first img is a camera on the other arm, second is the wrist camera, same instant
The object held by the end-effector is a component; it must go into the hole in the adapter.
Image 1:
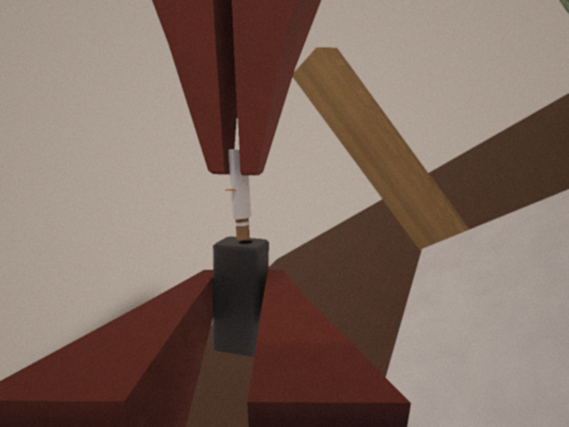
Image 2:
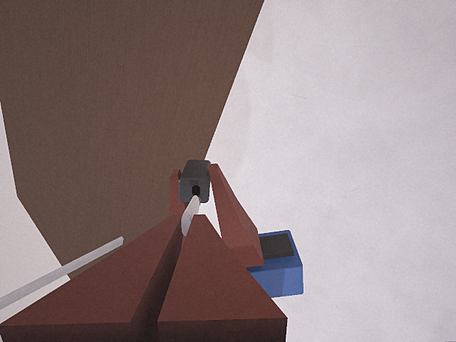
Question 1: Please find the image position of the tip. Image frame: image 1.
[243, 238]

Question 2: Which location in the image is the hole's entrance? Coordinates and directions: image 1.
[245, 241]

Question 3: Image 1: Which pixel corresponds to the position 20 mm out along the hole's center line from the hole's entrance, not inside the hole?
[246, 189]

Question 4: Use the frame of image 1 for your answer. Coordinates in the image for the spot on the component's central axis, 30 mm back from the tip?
[238, 155]

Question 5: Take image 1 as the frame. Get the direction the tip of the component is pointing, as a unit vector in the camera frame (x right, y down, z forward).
[0.05, 1.00, 0.05]

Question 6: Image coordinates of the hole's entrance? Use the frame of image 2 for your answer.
[196, 190]

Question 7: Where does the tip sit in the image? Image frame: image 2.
[197, 201]

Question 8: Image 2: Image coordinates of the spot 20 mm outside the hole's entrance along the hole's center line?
[193, 205]

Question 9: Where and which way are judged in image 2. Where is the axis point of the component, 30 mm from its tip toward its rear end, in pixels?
[186, 222]

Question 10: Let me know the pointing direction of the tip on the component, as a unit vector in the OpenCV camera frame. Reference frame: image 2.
[0.07, -0.23, 0.97]

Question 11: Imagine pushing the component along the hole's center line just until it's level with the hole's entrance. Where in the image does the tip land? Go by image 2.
[197, 199]

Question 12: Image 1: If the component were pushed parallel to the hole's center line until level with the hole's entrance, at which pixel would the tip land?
[243, 245]

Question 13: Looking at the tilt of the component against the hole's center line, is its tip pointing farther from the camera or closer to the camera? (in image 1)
Closer

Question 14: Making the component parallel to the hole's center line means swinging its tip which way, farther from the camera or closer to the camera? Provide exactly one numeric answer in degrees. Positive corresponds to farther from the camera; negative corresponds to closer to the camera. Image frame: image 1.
6

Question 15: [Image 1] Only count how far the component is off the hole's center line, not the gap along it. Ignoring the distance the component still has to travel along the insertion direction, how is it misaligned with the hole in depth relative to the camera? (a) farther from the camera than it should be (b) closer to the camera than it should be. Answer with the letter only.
b

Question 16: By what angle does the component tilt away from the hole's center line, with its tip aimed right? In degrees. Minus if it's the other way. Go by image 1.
4

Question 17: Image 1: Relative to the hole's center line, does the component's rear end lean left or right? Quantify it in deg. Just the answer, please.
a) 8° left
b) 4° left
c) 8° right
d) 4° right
b

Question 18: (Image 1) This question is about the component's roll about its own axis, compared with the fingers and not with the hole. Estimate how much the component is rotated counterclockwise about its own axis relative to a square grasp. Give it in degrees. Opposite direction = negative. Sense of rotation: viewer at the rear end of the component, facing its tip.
-5

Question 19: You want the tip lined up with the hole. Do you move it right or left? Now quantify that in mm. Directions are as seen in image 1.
Right, 0.9 mm

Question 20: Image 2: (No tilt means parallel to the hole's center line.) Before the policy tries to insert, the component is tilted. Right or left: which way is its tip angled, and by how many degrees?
Right, 6 degrees
